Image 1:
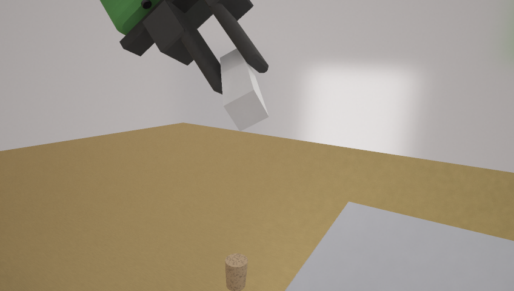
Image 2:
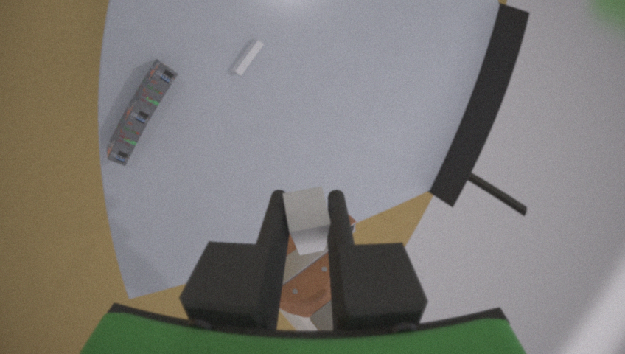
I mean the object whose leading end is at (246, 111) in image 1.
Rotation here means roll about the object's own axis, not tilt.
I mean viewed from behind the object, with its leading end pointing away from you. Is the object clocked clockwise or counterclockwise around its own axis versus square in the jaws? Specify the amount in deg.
counterclockwise, 11.5 degrees
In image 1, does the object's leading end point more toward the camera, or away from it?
toward
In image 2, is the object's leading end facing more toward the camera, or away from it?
away
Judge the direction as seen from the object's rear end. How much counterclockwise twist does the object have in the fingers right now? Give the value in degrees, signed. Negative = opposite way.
11.5
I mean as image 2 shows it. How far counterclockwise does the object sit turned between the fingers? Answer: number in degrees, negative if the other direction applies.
11.5
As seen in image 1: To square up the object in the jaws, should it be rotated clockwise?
no
